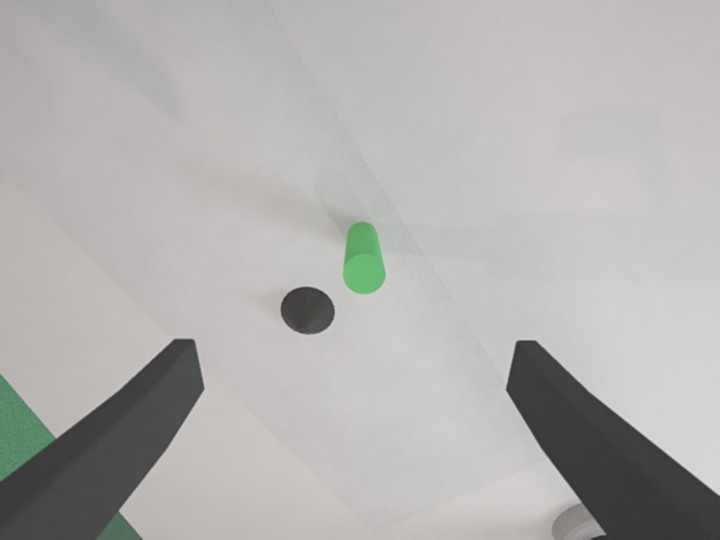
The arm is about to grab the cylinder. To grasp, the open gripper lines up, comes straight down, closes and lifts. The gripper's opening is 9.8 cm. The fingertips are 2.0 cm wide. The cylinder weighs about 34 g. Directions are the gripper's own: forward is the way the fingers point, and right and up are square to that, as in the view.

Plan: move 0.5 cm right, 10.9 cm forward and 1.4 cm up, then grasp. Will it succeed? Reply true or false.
false
